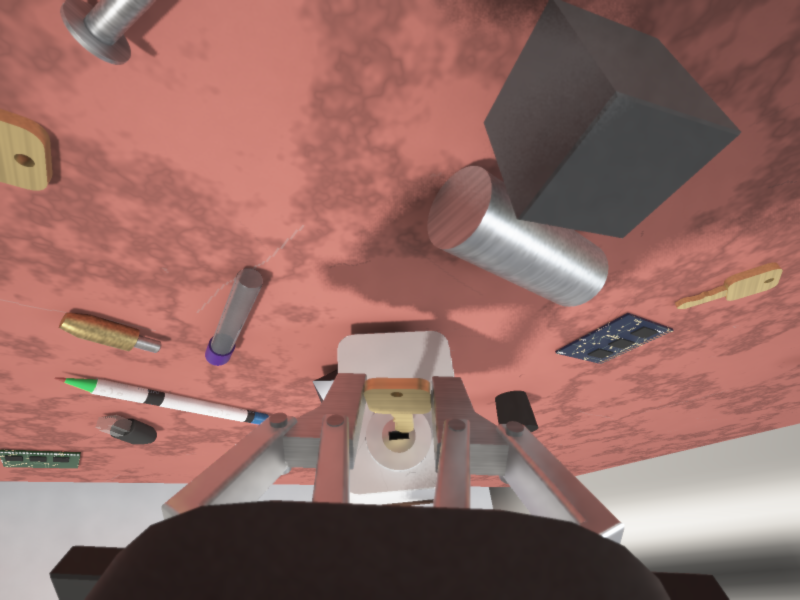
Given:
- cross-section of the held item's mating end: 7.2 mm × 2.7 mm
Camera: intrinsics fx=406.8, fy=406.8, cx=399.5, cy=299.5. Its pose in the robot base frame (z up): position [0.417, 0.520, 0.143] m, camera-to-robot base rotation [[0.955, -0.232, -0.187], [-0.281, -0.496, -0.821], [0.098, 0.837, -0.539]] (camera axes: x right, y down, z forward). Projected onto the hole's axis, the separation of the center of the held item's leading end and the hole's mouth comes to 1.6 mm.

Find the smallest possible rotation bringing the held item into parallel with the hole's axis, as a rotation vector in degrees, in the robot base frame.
[3, -1, -8]

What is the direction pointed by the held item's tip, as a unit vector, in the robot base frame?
[-0.22, -0.97, 0.06]

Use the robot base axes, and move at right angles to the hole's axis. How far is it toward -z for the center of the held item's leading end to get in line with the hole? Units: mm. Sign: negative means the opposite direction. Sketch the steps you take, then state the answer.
Move to the right ≈ -1.6 mm, along [0.86, -0.33, 0.38]
Move away from the viewer ≈ -2.5 mm, along [0.36, -0.14, -0.92]
z: -1.6 × 0.38 + -2.5 × -0.92 = 1.7 mm
Answer: -1.7

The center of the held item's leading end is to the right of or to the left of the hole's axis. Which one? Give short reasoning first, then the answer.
Tip at [404, 429], hole at [398, 435]
Gap along the axis ≈ 1.6 mm
Pushed straight in, it lands at [404, 430]
Its miss has a component of 4.0 px to the right
Scale that way ≈ 2.58 px/mm
Offset = 4.0 / 2.58 = 1.6 mm
Answer: Right

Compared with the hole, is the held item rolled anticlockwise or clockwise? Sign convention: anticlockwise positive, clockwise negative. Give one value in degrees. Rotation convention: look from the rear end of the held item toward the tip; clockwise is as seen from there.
-8

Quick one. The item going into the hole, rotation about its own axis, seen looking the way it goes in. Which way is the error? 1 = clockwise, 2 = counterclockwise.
1

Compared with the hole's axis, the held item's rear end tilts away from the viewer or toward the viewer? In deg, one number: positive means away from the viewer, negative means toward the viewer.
0

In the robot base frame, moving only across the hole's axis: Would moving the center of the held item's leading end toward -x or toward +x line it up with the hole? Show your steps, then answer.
Move to the right ≈ -1.6 mm, along [0.86, -0.33, 0.38]
Move away from the viewer ≈ -2.5 mm, along [0.36, -0.14, -0.92]
x: -1.6 × 0.86 + -2.5 × 0.36 = -2.3 mm
Answer: -x

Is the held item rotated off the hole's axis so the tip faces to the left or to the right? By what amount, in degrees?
Right, 9 deg

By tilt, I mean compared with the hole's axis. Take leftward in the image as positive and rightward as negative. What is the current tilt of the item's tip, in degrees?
-9°

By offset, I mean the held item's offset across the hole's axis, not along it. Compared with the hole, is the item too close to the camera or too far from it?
Too far

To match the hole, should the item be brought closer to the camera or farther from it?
Closer

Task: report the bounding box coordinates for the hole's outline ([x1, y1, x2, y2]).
[388, 429, 409, 440]

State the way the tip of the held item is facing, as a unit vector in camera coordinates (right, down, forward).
[0.07, 0.59, 0.81]

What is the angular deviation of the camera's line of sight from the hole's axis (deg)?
15 deg

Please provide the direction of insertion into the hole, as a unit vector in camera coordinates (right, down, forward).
[-0.08, 0.55, 0.83]

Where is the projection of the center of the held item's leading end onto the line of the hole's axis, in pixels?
[399, 434]

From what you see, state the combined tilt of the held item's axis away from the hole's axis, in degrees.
9 deg
